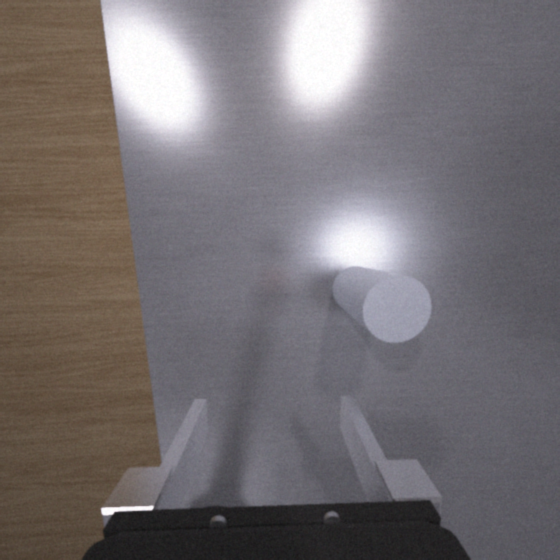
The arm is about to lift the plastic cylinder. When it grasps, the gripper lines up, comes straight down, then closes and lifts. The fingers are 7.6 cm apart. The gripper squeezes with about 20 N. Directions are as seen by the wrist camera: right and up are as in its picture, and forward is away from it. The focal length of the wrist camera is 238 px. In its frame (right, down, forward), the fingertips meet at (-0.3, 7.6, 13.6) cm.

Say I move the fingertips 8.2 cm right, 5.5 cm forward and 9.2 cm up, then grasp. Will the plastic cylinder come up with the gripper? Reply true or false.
false

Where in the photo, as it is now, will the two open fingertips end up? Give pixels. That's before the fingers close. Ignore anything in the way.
(331, 260) and (425, 259)

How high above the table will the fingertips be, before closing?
5.6 cm

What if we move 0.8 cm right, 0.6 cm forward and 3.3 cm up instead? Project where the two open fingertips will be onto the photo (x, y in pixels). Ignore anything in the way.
(223, 353) and (351, 351)

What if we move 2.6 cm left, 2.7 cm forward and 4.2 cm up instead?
(181, 330) and (292, 328)

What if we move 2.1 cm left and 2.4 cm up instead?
(171, 372) and (304, 370)

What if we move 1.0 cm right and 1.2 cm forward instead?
(229, 403) and (351, 400)
